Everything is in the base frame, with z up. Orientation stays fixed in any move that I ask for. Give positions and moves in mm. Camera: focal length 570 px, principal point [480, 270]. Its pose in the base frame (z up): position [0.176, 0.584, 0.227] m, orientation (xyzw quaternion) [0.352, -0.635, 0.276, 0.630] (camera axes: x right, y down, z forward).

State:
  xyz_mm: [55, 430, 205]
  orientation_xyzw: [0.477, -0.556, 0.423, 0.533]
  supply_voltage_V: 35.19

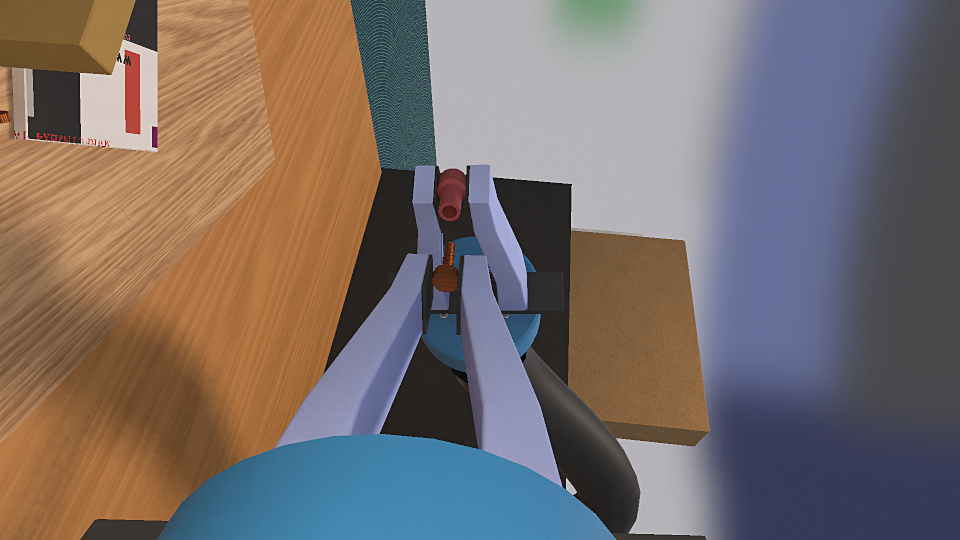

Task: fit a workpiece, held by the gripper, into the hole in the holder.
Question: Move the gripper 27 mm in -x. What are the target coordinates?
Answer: [28, 430, 205]
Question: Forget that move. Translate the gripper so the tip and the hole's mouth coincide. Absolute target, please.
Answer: [70, 430, 205]
